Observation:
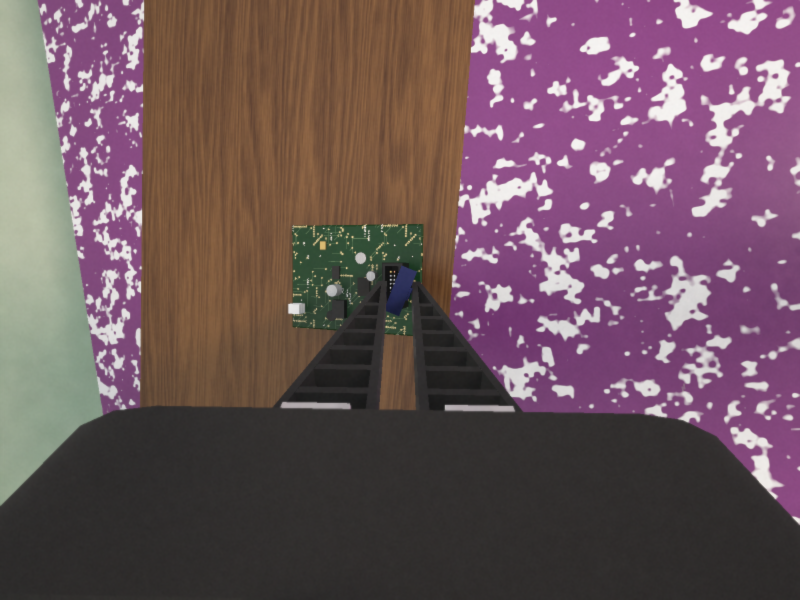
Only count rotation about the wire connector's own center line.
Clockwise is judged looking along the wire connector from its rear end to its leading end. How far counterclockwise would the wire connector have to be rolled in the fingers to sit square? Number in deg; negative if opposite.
21
